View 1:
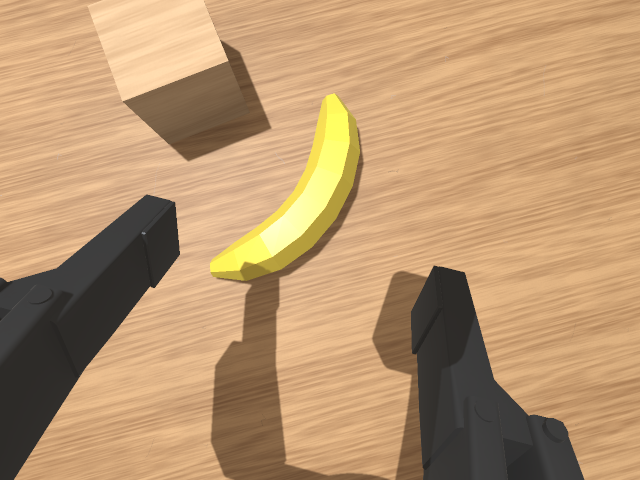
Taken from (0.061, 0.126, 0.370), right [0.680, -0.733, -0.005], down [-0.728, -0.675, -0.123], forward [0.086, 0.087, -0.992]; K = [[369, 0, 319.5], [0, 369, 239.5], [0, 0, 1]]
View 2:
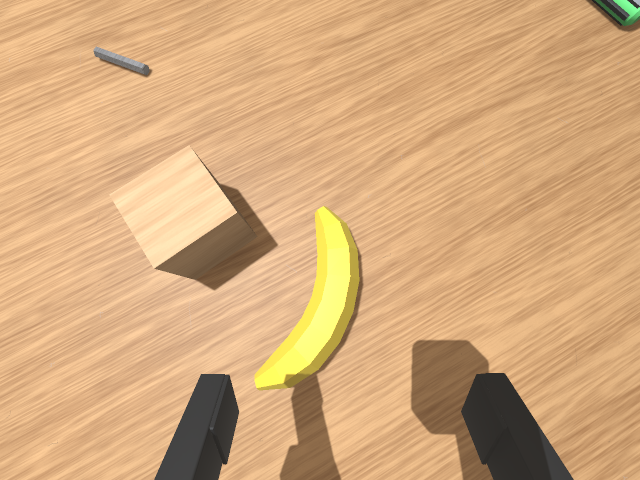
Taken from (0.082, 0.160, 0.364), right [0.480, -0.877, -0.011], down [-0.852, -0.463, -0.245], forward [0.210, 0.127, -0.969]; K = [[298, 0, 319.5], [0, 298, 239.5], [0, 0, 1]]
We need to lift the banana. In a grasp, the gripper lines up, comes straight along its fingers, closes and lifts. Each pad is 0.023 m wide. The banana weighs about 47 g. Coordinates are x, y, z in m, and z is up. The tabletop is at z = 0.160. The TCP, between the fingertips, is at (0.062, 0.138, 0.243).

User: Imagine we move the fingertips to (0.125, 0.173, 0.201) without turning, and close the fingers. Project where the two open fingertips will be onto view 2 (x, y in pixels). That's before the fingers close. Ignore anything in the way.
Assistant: (264, 236) and (416, 234)

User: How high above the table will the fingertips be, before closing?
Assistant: 0.041 m

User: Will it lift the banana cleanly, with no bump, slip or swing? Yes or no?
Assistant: No

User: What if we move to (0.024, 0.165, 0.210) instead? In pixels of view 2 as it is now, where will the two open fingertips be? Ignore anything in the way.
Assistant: (161, 423) and (347, 423)

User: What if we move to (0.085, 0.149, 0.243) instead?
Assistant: (241, 321) and (462, 320)

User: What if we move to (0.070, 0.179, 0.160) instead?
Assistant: (226, 317) and (355, 316)

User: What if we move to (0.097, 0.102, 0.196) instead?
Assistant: (352, 343) and (514, 342)
